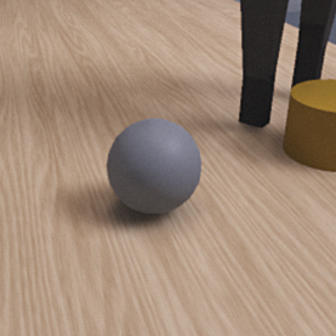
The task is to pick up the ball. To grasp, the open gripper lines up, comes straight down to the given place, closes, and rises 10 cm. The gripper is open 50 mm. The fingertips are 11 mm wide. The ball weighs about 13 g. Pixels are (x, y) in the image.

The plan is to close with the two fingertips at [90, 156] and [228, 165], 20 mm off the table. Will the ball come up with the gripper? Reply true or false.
true
